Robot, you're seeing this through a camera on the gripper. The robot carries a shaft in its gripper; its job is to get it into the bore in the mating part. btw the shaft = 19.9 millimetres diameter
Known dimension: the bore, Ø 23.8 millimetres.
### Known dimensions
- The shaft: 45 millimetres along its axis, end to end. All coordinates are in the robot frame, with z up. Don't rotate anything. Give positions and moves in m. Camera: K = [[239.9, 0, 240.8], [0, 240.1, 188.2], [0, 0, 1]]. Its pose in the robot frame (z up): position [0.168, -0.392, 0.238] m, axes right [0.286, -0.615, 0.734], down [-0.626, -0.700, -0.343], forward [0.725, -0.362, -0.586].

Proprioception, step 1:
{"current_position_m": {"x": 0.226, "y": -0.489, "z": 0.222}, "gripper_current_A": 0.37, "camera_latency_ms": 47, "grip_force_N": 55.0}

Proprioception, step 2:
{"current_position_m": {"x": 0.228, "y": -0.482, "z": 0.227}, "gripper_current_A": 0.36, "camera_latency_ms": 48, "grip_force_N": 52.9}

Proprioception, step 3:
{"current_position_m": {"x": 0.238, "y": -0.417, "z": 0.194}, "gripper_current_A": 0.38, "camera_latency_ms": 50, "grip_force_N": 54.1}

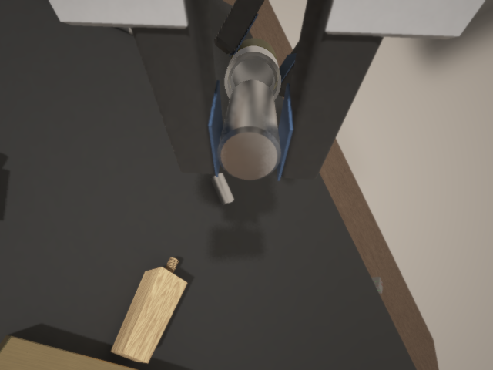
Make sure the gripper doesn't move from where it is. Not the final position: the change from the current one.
{"x": 0.000, "y": 0.000, "z": 0.000}

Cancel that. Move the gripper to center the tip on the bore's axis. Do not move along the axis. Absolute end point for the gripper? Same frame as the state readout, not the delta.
{"x": 0.238, "y": -0.417, "z": 0.194}
